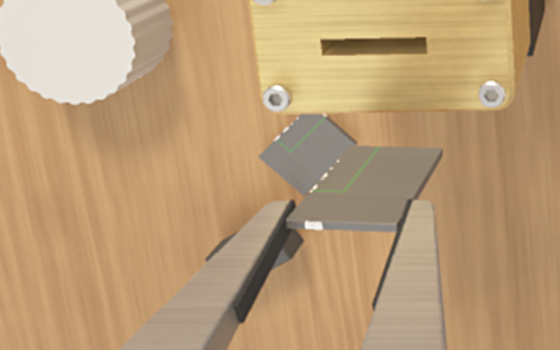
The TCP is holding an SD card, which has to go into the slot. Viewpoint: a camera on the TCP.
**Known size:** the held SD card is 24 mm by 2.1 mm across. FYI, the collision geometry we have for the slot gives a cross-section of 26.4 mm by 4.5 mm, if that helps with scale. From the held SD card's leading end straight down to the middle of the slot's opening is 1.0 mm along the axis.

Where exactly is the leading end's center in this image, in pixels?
(396, 150)
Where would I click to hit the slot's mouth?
(373, 46)
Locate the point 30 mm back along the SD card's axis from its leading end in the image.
(345, 220)
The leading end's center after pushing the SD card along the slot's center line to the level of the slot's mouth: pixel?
(398, 148)
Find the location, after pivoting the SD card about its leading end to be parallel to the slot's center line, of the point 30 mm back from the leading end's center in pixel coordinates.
(355, 220)
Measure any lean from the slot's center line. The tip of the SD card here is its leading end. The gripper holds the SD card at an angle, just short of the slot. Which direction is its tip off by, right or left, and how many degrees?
Right, 4 degrees
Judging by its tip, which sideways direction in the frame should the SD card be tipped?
Left
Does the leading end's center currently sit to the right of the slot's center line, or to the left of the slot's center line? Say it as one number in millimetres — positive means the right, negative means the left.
4
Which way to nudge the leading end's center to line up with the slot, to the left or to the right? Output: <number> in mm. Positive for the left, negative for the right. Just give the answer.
4
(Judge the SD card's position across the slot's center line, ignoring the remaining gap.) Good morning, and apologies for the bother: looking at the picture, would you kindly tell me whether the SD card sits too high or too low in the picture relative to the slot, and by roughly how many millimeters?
Too low, by 27 mm
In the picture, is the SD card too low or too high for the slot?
It's too low in the picture.
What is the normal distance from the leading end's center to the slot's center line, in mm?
28 mm
